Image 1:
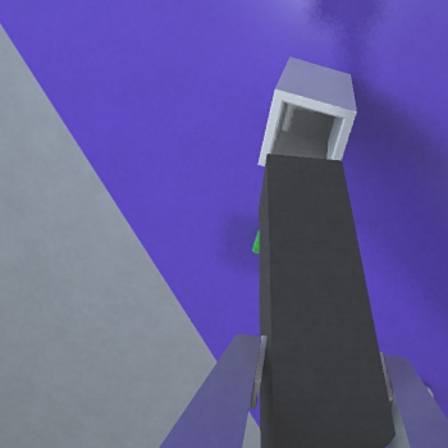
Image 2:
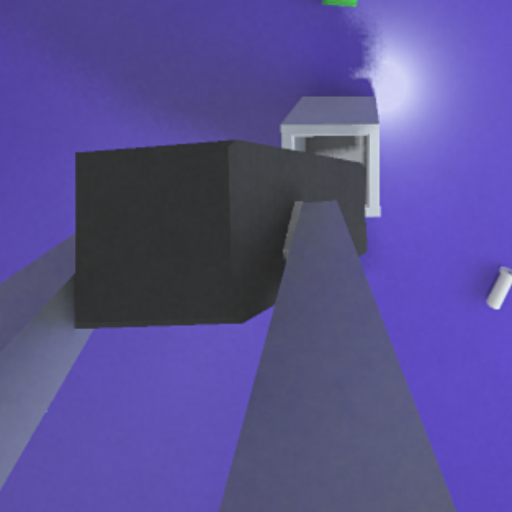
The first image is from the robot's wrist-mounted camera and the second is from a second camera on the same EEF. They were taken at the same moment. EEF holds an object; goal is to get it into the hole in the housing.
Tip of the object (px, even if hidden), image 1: x=298, y=182
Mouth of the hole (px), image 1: x=305, y=139
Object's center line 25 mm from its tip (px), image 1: x=303, y=229
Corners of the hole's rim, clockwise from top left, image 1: x=283, y=102, x=343, y=119, x=326, y=173, x=269, y=158
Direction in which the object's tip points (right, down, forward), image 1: [-0.12, -0.73, 0.67]
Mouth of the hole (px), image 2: x=331, y=171
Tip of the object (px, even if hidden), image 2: x=323, y=209
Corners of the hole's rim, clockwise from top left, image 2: x=293, y=136, x=366, y=136, x=367, y=205, x=296, y=206
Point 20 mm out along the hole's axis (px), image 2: x=328, y=185
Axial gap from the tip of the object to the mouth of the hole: 50.4 mm
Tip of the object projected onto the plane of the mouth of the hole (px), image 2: x=331, y=170
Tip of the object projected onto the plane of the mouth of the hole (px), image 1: x=305, y=140

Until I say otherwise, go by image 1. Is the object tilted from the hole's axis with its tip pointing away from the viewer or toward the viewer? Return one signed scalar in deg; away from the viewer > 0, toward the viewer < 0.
-18

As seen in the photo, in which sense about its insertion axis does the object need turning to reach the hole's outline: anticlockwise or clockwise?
clockwise

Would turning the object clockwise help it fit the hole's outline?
Yes.

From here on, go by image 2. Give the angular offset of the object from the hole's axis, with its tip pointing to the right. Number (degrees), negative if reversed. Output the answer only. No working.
15

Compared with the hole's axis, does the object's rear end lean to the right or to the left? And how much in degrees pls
15° left

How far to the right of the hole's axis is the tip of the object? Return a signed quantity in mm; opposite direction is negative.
0.1

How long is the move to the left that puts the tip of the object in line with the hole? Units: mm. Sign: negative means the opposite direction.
0.1
